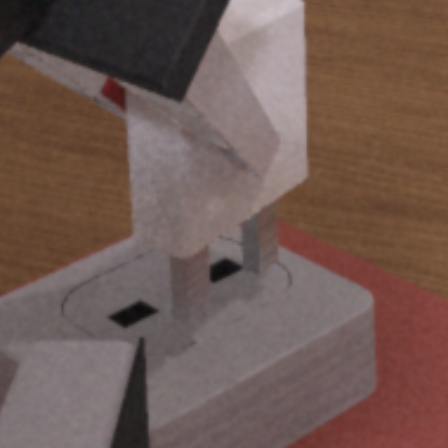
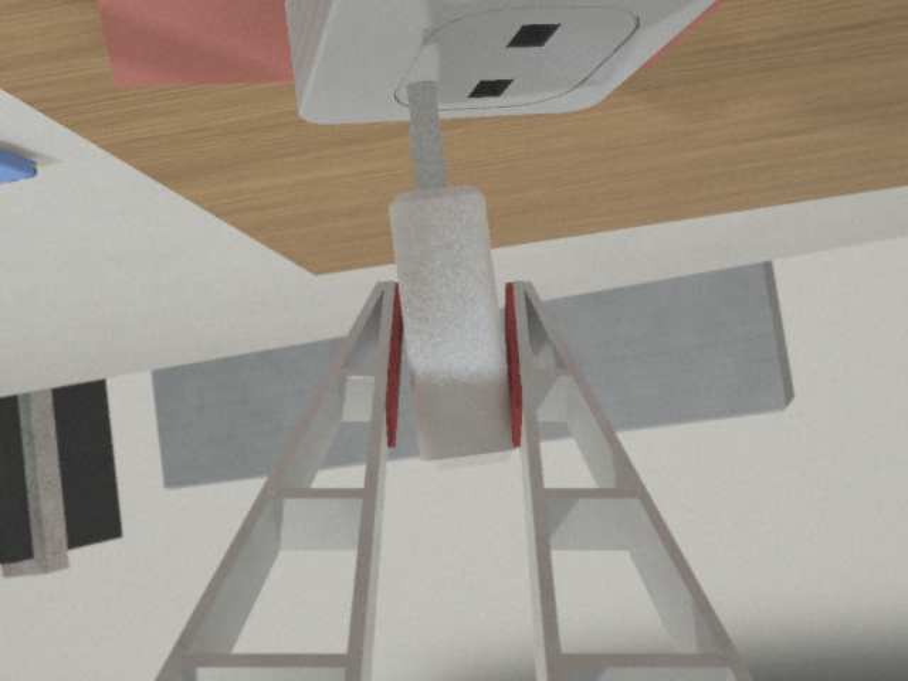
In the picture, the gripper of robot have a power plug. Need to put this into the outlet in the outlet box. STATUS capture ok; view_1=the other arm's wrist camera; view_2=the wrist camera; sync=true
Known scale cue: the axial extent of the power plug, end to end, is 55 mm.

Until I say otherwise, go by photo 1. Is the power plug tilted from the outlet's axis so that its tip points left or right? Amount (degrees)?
left, 2°

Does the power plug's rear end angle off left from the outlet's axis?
no

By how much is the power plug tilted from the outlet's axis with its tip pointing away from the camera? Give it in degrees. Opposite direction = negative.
-2

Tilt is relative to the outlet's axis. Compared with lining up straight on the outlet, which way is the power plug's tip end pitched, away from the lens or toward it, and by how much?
Toward the lens, 2°

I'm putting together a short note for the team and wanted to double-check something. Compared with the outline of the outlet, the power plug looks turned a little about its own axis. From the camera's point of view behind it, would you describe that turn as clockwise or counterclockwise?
Counterclockwise

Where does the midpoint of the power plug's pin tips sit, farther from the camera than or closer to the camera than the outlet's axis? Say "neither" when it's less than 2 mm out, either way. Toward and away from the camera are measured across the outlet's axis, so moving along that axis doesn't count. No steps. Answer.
closer

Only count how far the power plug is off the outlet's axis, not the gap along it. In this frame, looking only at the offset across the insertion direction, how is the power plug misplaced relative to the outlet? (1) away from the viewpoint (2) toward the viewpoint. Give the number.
2
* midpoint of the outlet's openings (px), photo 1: [177, 291]
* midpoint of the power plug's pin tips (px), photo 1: [227, 291]
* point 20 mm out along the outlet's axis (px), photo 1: [169, 202]
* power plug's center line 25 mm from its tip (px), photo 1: [222, 171]
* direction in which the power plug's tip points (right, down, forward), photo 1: [0.01, 0.94, 0.35]
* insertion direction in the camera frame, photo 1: [0.04, 0.92, 0.38]
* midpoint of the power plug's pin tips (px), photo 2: [420, 108]
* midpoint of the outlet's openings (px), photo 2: [510, 64]
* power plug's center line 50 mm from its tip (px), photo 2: [461, 425]
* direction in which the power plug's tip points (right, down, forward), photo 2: [-0.13, -0.99, 0.04]
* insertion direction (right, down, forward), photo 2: [-0.14, -0.99, 0.08]
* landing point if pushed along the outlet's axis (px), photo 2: [414, 67]
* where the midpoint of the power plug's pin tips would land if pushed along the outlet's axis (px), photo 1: [229, 321]

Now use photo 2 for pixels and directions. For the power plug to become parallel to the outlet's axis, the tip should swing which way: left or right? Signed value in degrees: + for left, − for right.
1
